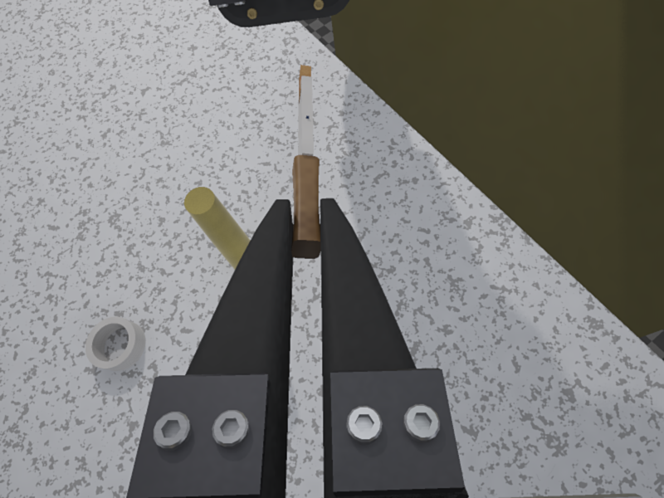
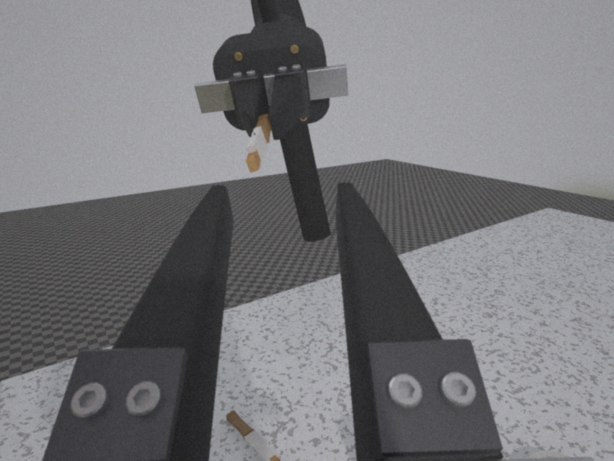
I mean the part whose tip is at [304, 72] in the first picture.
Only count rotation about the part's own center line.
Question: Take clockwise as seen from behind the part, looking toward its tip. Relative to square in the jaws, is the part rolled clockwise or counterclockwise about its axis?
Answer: Clockwise
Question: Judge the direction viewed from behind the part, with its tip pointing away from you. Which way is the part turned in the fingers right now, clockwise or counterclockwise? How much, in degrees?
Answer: Clockwise, 10 deg
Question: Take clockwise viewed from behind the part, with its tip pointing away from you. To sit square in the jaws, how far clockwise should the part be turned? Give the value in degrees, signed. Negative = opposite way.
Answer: -10
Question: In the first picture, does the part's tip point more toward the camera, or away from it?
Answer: Away
